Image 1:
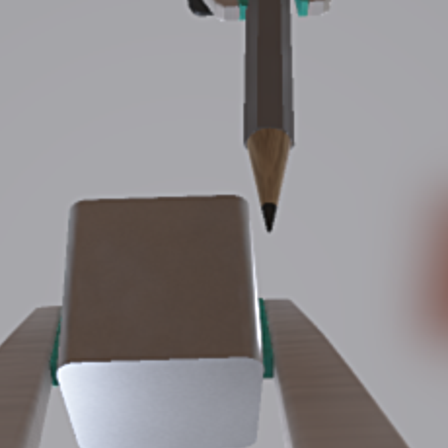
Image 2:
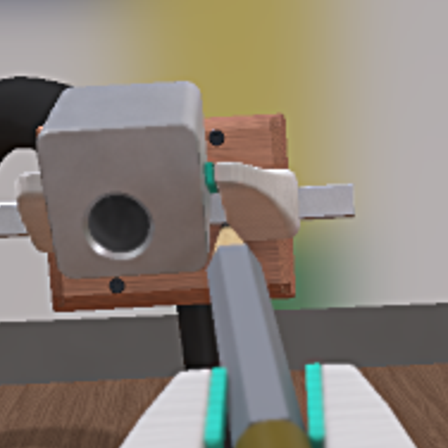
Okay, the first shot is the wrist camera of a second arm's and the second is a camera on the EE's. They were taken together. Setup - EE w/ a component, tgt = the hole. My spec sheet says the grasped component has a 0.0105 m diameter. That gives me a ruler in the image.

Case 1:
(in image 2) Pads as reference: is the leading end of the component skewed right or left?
left
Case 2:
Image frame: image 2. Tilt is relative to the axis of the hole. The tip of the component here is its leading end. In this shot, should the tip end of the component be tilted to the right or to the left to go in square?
It should be tilted to the right.
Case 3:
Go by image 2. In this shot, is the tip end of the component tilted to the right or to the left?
It's tilted to the left.
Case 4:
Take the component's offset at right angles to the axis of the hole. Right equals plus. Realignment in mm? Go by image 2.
-22.1 mm
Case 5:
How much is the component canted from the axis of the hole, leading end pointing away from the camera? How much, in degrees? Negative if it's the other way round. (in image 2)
1
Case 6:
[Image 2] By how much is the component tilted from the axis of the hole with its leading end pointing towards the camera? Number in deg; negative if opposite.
-1
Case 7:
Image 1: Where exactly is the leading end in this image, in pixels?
[269, 230]
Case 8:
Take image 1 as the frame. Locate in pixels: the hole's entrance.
[151, 238]
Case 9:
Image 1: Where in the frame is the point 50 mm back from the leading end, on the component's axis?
[268, 59]
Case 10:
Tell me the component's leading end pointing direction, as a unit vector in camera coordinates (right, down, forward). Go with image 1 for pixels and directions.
[-0.05, 0.83, -0.55]
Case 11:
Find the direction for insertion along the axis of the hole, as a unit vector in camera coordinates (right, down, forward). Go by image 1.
[0.03, 0.83, -0.55]
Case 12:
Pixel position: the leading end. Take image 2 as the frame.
[224, 224]
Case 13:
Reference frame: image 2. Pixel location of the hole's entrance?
[118, 226]
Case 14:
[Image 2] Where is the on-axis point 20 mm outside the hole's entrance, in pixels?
[109, 264]
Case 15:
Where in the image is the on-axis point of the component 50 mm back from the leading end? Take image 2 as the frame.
[246, 328]
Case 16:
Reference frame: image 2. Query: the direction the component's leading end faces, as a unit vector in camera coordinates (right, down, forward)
[-0.14, -0.51, 0.85]
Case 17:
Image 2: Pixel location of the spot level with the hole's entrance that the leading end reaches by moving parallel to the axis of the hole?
[224, 224]
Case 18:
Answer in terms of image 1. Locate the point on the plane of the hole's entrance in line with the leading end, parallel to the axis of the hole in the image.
[269, 231]
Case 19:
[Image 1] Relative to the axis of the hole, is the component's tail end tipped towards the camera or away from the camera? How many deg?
0°
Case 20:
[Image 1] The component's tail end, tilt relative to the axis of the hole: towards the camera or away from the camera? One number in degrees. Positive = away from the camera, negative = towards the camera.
0
